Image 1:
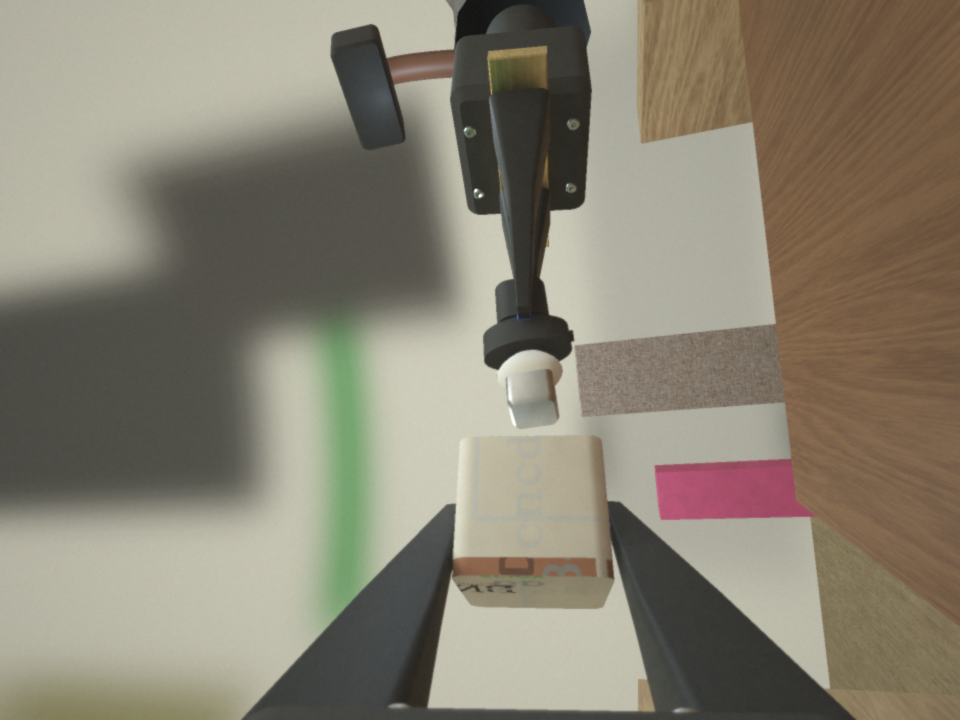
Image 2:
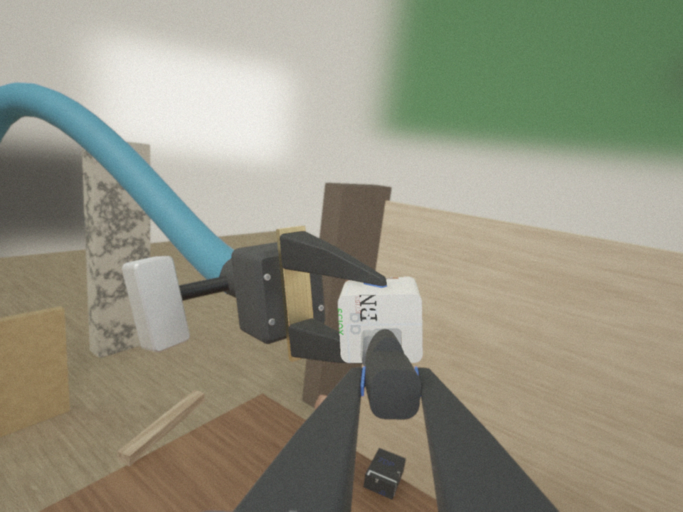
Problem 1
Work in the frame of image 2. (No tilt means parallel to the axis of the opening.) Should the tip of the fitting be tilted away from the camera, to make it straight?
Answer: No
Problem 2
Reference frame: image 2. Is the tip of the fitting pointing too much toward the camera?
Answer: No
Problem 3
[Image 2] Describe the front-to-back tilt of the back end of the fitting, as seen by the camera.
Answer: Leaning toward the camera
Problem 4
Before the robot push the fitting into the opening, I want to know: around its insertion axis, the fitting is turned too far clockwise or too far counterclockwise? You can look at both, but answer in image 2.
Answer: Too far clockwise
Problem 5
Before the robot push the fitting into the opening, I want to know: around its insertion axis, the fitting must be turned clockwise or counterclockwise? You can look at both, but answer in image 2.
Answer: Counterclockwise
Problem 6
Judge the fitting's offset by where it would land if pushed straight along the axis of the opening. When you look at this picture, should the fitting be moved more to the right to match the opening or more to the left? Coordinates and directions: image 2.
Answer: right
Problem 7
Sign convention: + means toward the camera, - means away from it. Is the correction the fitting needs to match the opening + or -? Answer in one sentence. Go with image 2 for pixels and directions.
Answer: The correction is -.
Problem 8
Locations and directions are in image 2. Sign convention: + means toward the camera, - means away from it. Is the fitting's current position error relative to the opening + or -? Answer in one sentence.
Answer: The error is +.
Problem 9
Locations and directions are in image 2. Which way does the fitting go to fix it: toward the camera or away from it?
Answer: Away from the camera, 6 mm.
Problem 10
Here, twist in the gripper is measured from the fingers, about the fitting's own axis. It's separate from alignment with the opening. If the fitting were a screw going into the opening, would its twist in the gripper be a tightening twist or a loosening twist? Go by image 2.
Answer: It would be a tightening twist of 5 degrees.
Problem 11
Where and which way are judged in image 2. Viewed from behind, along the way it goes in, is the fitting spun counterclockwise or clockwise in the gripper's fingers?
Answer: clockwise
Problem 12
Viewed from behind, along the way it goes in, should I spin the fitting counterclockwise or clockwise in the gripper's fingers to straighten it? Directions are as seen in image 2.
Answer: counterclockwise
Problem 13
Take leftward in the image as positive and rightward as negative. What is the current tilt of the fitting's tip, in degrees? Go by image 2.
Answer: 9°
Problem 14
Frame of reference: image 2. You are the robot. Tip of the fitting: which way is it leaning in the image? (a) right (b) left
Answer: b
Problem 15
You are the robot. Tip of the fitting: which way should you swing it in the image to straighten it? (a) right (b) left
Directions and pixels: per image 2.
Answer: a
